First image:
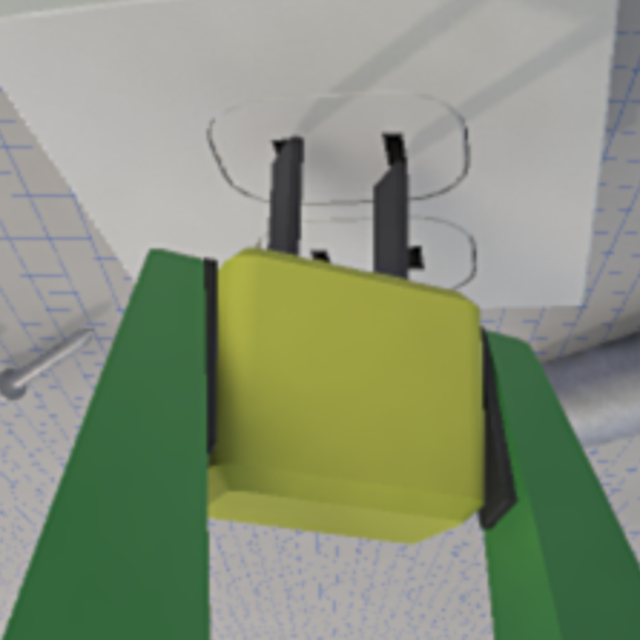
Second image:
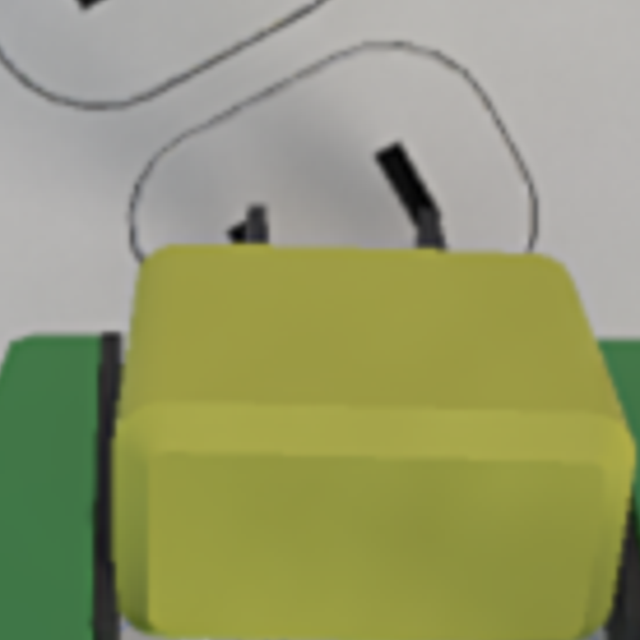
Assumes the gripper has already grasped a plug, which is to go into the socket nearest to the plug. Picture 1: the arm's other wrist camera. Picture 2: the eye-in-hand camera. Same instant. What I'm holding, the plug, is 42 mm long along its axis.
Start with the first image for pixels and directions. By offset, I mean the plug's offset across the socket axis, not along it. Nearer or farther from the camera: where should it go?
farther
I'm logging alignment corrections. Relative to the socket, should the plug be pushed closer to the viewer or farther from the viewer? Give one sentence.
It should be pushed farther from the viewer.
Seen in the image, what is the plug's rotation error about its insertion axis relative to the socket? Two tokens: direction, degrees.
clockwise 31
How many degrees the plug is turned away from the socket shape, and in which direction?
31° clockwise
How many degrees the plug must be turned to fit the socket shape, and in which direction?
31° counterclockwise
